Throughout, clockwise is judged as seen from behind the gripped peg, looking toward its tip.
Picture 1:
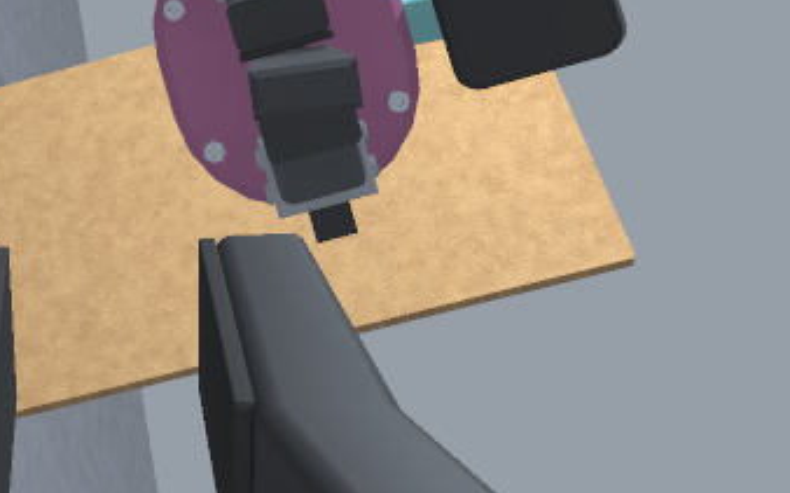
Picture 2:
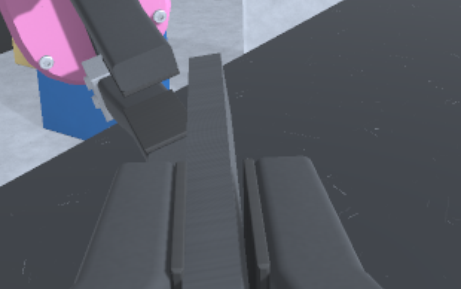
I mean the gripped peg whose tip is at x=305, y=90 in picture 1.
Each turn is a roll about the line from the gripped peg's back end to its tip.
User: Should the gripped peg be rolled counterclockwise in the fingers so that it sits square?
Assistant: no
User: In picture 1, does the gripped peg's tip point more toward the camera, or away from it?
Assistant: toward
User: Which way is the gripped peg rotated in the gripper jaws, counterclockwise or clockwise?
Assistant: counterclockwise
